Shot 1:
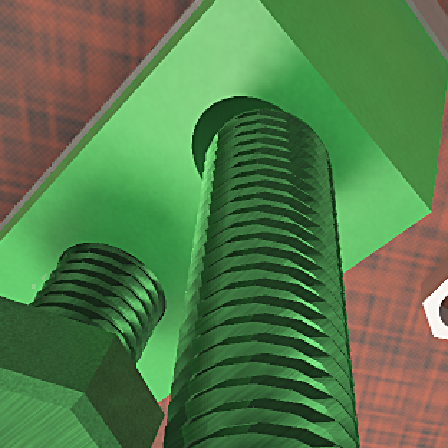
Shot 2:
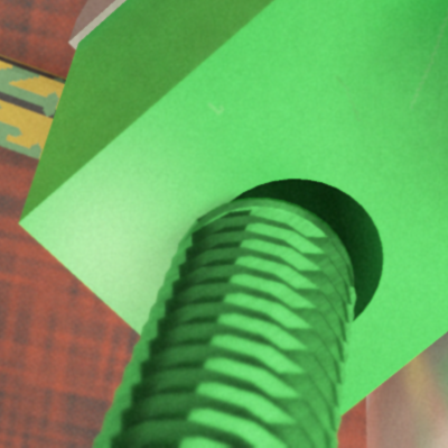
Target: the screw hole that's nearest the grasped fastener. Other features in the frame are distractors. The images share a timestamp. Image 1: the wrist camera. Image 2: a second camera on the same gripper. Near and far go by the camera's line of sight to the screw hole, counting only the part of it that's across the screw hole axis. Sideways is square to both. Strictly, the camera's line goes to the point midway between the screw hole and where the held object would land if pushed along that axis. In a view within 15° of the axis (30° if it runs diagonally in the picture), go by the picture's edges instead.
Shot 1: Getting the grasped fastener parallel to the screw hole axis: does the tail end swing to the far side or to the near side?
Far side

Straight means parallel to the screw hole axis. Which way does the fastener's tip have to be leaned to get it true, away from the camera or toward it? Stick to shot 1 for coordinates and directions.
Toward

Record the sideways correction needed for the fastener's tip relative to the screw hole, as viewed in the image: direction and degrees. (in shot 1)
Right, 9°

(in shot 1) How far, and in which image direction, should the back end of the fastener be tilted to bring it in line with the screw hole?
9° to the left
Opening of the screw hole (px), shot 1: (255, 162)
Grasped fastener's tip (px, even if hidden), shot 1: (270, 169)
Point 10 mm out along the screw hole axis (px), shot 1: (237, 202)
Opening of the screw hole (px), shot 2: (291, 264)
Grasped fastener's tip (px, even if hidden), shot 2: (265, 275)
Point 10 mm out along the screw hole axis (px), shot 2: (301, 326)
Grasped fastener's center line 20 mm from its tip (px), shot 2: (224, 427)
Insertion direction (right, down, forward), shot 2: [-0.07, -0.29, 0.96]
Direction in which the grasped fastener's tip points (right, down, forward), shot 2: [0.13, -0.32, 0.94]
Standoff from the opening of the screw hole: 0.16 cm
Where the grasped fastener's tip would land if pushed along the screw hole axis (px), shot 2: (264, 265)
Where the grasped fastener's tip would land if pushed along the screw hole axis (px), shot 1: (273, 163)

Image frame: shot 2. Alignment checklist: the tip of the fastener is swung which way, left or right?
right

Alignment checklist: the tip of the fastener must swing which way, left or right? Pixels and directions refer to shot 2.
left

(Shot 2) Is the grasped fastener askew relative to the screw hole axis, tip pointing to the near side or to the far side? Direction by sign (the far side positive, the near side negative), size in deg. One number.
-1
